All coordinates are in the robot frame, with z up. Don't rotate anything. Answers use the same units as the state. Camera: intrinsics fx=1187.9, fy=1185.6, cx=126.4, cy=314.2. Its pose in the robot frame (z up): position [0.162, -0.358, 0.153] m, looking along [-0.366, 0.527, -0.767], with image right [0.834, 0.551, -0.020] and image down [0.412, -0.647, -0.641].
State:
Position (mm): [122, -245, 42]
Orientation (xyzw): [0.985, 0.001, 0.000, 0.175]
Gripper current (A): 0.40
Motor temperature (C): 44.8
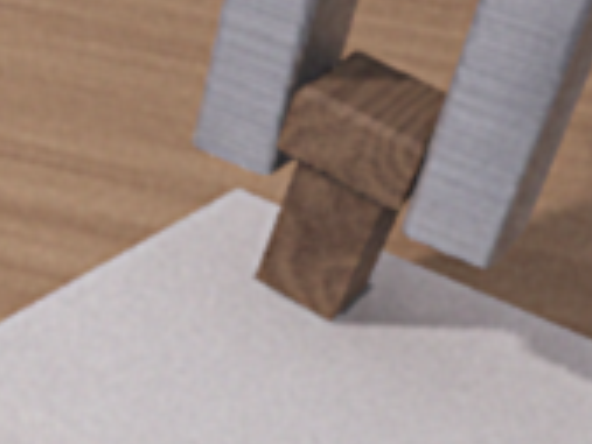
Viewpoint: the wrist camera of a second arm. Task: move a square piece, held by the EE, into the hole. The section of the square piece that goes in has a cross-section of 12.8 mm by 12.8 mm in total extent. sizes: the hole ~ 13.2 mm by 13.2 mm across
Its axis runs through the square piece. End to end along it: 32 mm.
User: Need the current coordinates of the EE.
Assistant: [122, -245, 42]

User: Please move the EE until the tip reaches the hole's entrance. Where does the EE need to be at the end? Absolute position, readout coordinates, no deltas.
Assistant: [122, -241, 39]
